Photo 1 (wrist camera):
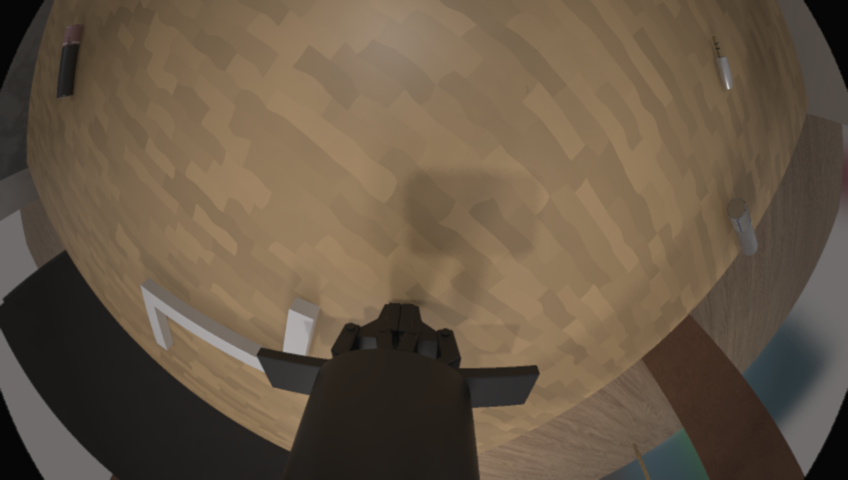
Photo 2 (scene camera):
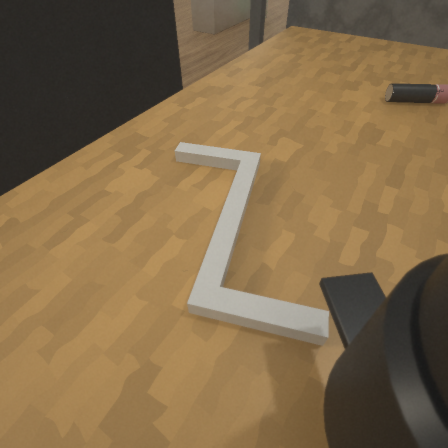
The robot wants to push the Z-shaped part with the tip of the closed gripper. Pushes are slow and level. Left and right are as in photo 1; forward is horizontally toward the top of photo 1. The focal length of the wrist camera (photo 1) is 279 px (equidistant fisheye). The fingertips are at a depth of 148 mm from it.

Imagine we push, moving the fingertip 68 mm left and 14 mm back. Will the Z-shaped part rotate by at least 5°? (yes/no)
no
